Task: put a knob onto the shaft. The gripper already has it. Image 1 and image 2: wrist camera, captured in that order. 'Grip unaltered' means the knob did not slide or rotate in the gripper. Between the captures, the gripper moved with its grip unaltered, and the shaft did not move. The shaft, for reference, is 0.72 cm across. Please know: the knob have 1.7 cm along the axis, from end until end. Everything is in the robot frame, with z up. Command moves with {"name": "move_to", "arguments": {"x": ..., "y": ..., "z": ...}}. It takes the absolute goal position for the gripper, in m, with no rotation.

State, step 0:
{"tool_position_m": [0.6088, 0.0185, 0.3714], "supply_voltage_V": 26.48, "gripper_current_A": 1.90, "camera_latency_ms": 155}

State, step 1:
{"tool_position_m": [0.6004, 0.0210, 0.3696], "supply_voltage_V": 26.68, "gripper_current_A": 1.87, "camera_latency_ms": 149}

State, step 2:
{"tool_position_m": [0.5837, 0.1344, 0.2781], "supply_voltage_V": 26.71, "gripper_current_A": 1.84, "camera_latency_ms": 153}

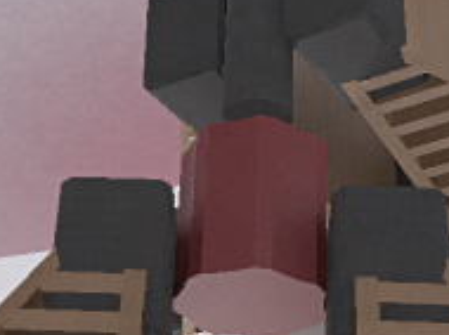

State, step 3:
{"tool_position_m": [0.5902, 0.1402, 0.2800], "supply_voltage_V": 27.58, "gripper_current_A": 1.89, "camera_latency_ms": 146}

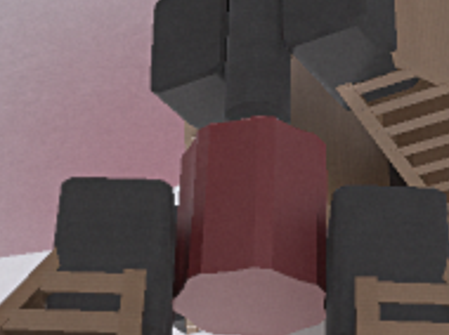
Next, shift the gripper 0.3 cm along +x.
{"name": "move_to", "arguments": {"x": 0.5932, "y": 0.1402, "z": 0.2800}}
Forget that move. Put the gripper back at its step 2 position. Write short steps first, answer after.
Now at [0.5902, 0.1402, 0.2800]
Move by [-0.0065, -0.0058, -0.0019]
x: 0.5902 - 0.0065 = 0.5837
y: 0.1402 - 0.0058 = 0.1344
z: 0.2800 - 0.0019 = 0.2781
Answer: {"name": "move_to", "arguments": {"x": 0.5837, "y": 0.1344, "z": 0.2781}}
